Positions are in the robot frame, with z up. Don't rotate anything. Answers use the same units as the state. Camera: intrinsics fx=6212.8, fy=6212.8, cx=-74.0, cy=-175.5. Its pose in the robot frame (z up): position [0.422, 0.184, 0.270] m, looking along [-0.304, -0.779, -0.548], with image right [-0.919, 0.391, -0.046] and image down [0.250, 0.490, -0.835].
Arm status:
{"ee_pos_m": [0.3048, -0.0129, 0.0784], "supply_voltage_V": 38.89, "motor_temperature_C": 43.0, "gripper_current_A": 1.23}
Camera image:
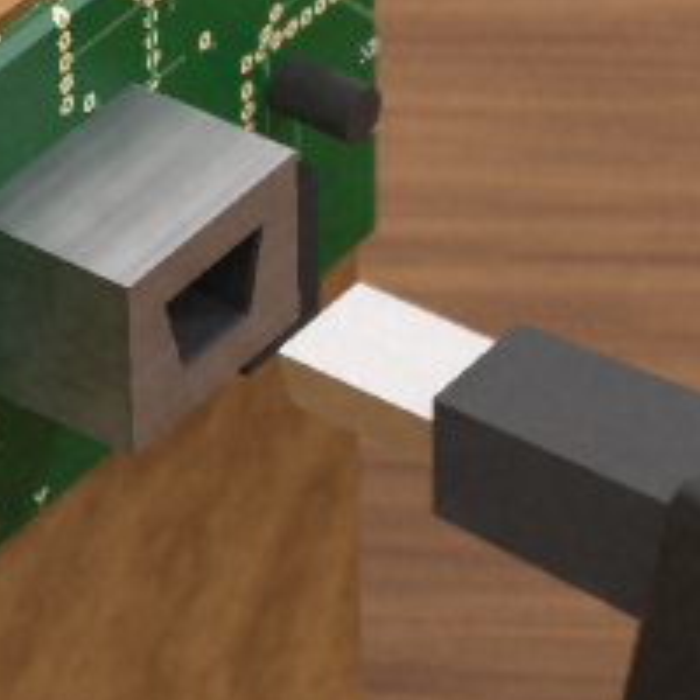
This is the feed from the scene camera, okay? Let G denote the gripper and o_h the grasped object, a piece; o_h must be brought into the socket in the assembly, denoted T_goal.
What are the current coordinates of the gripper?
[0.3048, -0.0129, 0.0784]
